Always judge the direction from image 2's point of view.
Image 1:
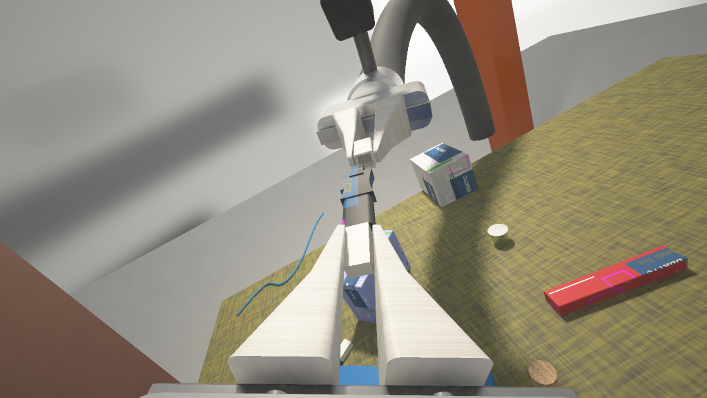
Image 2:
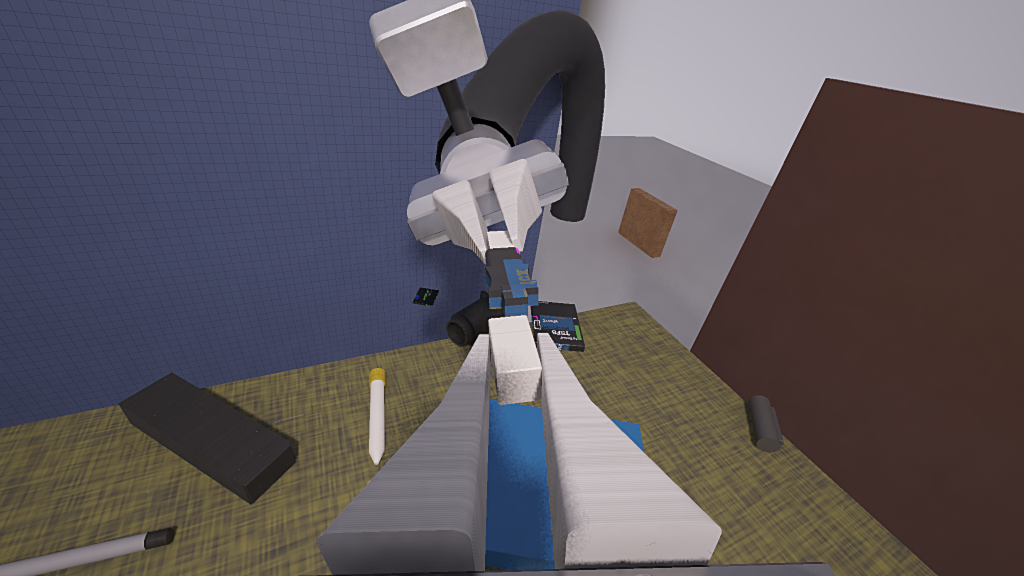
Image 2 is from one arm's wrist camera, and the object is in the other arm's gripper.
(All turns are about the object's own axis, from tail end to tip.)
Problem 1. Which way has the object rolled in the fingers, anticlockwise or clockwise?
Clockwise
